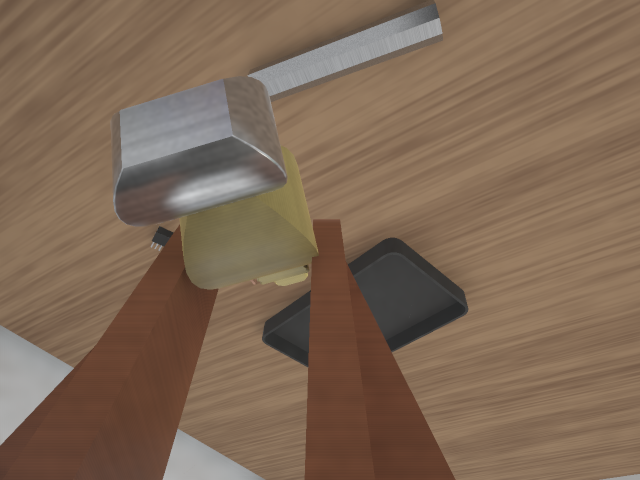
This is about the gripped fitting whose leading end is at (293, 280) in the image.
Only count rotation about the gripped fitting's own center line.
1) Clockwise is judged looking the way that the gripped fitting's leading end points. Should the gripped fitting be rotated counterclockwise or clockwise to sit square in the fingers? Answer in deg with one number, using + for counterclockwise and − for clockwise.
-13

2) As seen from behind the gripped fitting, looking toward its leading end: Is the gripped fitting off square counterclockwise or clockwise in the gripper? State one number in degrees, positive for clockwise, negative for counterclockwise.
-13

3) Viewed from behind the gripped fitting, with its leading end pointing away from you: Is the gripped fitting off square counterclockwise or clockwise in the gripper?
Counterclockwise

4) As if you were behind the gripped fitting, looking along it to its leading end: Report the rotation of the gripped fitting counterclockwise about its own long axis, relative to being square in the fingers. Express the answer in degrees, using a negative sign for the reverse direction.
13
